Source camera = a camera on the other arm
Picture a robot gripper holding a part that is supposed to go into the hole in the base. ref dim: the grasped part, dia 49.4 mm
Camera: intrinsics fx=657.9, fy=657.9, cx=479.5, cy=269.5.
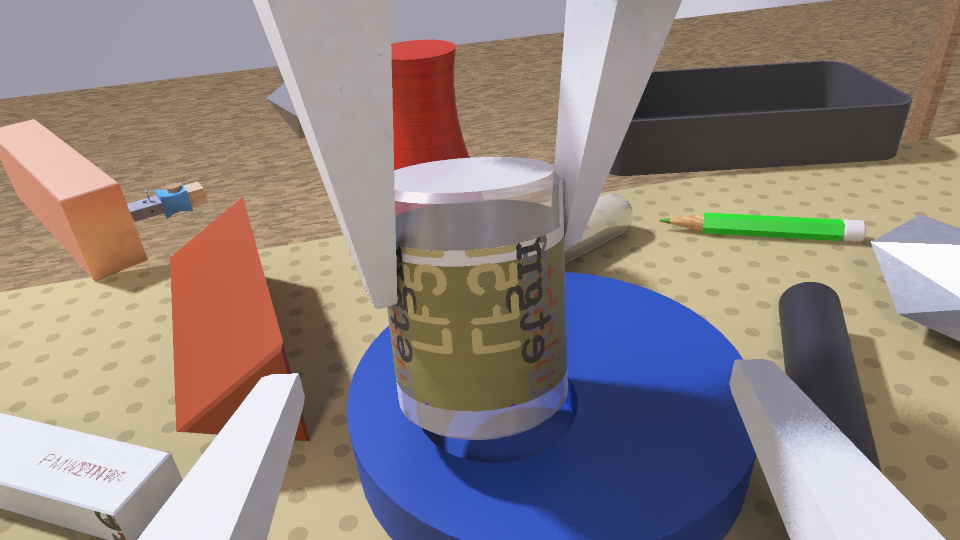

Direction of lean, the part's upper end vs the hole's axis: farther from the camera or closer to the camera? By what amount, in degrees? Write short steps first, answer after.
If it were straight, the part would be seen about 47° from end-on
It's seen about 60° from end-on
Its upper end leans 60 - 47 = 13° farther from the camera, so its bottom points closer to the camera
Answer: 13° farther

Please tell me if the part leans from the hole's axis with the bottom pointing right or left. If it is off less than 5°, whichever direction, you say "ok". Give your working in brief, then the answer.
Bottom at (483, 395)
50 mm back along its center line: (471, 232)
If it were straight, that would be at (472, 247)
The difference has a component of 0.4 px left
At about 3.83 px/mm, that's 0.4 / 3.83 = 0.1 mm
Its upper end leans asin(0.1 / 50) = 0° that way
Answer: ok

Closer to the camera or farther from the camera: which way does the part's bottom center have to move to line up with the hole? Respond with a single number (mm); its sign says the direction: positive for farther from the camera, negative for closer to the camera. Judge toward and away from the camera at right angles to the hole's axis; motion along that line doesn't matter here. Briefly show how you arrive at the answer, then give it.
Bottom at (483, 395), hole at (496, 400)
Gap along the axis ≈ 10.5 mm
Pushed straight in, it lands at (485, 421)
Its miss has a component of 19.9 px closer to the camera
Scale that way ≈ 2.3 px/mm
Offset = 19.9 / 2.3 = 8.7 mm
Answer: 8.7
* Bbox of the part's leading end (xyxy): [407, 359, 560, 439]
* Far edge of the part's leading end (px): (481, 359)
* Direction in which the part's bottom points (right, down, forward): [0.07, 0.94, 0.33]
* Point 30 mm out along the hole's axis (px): (491, 323)
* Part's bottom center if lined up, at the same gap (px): (495, 374)
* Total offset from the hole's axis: 9.5 mm
